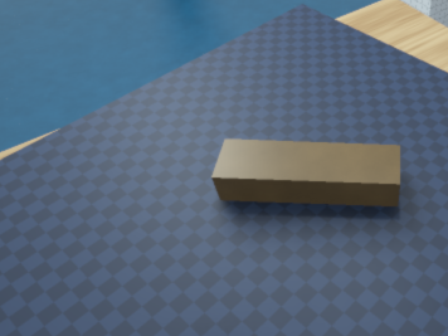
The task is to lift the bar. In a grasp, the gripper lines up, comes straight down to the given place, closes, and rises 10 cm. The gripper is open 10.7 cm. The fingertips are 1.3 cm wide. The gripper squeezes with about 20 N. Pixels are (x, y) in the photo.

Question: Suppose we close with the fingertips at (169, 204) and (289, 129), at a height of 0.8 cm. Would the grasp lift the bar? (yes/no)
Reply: no
